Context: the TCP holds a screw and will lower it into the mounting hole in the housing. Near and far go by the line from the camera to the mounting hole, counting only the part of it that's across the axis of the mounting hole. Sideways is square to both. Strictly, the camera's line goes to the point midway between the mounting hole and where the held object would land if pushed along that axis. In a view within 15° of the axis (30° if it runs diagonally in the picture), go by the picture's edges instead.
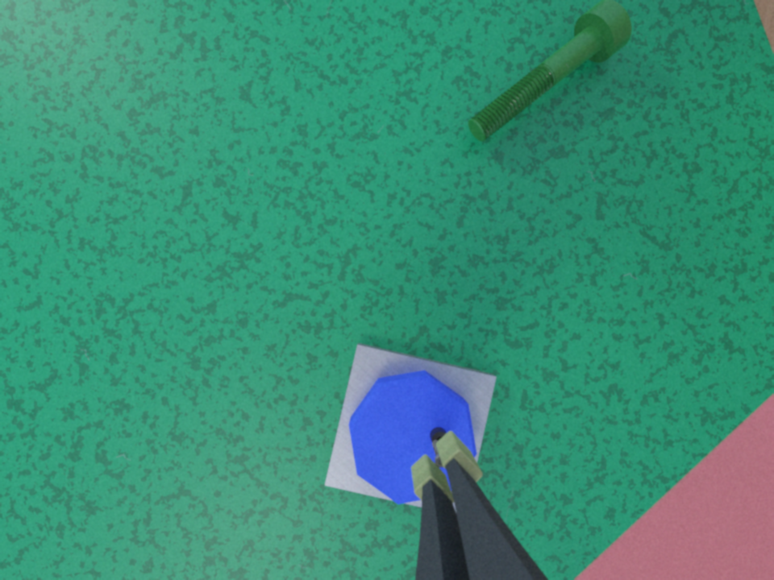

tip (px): (435, 443)
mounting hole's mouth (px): (440, 440)
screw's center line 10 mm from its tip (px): (438, 453)
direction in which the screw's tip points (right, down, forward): [0.00, 0.00, 1.00]
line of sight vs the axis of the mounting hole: 20°
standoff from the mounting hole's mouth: 1.1 mm
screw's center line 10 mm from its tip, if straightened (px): (439, 452)
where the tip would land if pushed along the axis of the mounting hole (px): (435, 442)
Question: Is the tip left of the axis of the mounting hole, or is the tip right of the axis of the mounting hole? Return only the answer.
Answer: left
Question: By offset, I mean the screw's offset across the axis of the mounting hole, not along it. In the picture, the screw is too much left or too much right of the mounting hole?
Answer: Too much left
